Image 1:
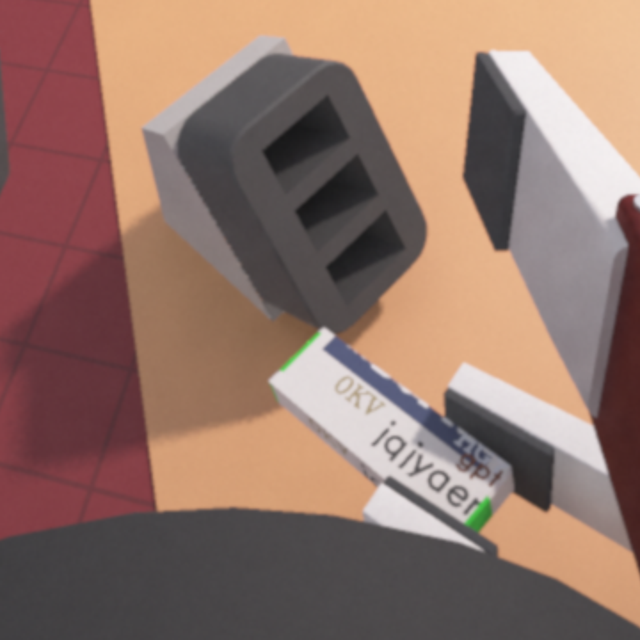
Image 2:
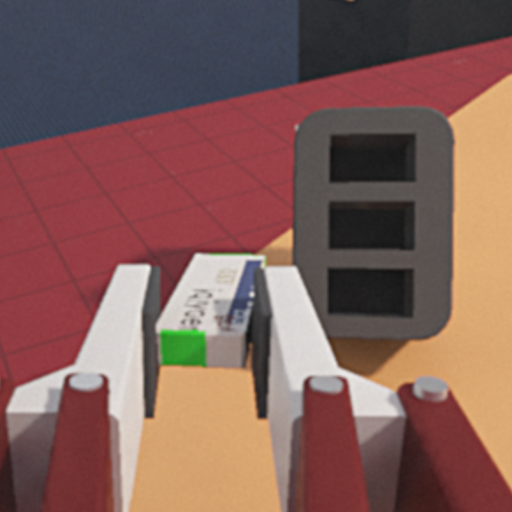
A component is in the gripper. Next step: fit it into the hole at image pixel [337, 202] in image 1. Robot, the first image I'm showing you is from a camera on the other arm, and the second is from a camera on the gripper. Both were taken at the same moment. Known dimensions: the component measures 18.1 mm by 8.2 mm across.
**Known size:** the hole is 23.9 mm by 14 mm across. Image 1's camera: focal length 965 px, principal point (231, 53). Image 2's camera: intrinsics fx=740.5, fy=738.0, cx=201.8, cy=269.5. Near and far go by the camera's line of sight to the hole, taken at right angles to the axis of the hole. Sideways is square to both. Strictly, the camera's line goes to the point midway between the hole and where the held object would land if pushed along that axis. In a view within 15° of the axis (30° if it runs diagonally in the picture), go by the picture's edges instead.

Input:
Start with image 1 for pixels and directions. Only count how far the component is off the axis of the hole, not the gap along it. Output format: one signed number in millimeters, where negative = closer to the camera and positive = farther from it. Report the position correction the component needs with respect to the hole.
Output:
7.5

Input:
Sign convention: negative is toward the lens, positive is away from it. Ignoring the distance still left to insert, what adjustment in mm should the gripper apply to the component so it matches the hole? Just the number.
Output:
7.5

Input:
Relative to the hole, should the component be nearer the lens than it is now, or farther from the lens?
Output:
Farther

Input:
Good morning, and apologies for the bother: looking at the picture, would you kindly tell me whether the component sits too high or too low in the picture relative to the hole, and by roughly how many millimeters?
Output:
Too low, by 39.1 mm

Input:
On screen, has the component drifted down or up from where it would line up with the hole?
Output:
Down

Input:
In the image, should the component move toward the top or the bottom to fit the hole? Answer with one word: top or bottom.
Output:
top

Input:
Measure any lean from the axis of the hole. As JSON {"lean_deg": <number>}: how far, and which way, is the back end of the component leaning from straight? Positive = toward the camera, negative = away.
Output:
{"lean_deg": -16}

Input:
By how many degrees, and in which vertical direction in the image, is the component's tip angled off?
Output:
9° up

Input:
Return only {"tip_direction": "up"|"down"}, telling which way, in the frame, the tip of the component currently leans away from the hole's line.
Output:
{"tip_direction": "up"}

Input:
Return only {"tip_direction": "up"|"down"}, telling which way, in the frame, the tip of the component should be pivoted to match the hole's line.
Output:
{"tip_direction": "down"}
